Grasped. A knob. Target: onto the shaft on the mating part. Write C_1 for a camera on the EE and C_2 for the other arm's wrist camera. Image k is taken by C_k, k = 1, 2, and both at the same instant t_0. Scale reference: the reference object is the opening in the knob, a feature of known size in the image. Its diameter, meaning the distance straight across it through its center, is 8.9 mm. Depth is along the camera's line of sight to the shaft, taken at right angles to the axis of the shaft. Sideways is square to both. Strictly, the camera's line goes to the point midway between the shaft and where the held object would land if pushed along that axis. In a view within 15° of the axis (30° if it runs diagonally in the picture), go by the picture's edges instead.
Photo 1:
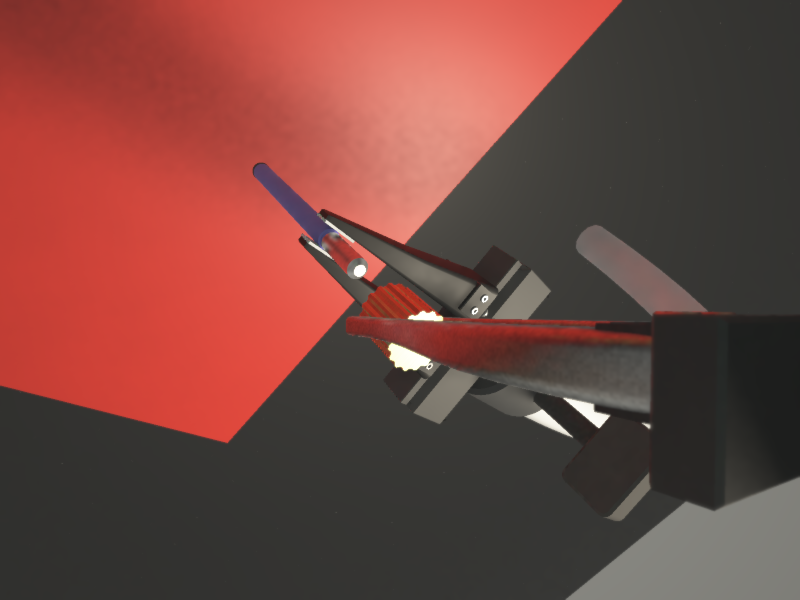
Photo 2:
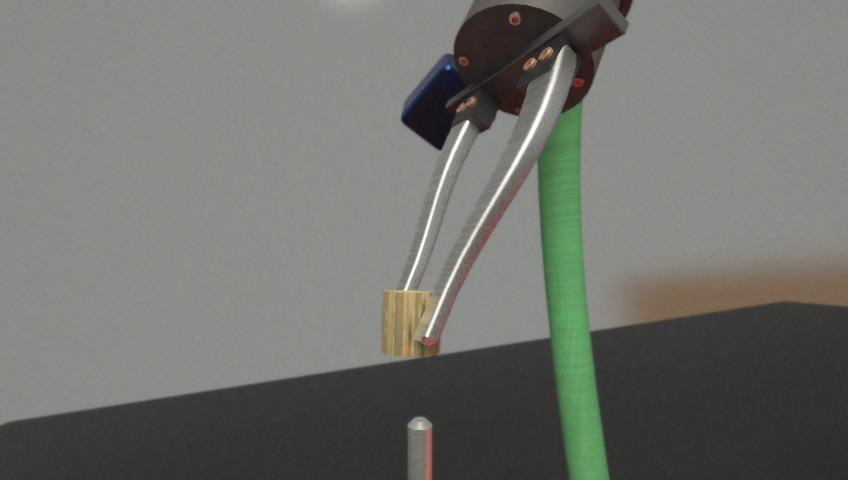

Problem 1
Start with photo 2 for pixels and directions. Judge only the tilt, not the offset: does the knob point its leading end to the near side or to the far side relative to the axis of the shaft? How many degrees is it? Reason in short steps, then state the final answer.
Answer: If it were straight, the knob would be seen about 79° from end-on
It's seen about 79° from end-on
Its tail end leans 79 - 79 = 0°
Final answer: 0°

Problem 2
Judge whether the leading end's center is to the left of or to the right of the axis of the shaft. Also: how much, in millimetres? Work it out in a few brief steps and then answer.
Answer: Leading end at [410, 351], shaft at [419, 419]
Gap along the axis ≈ 23.8 mm
Pushed straight on, it lands at [410, 421]
Its miss has a component of 9.4 px left
Scale that way ≈ 2.87 px/mm
Offset = 9.4 / 2.87 = 3.3 mm
Final answer: 3.3 mm left

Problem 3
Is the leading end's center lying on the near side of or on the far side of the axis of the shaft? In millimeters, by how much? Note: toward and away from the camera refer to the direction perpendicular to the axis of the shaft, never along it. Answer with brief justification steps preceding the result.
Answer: Photo 2: leading end at [410, 351], shaft at [419, 419]
Photo 1: leading end at [387, 310], shaft at [359, 270]
Let g be the gap along the axis, d the offset away from photo 2's camera, and s the offset to the right in photo 2
s ≈ -3.3 mm
In photo 2 it looks 21.6 mm out along the axis: 0.94 g + 0.34 d = 21.6
In photo 1 it looks 16.0 mm out along the axis: 0.58 g - 0.81 d - 0.13 s = 16.0
Solving: g = 23.8 mm, d = -2.2 mm
Final answer: 2.2 mm to the near side
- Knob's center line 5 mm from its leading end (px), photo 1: [394, 317]
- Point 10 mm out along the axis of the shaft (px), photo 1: [371, 282]
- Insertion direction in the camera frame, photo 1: [-0.47, -0.46, 0.76]
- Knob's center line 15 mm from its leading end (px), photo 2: [411, 308]
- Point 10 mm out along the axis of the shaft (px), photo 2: [419, 390]
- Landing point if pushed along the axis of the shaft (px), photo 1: [358, 280]
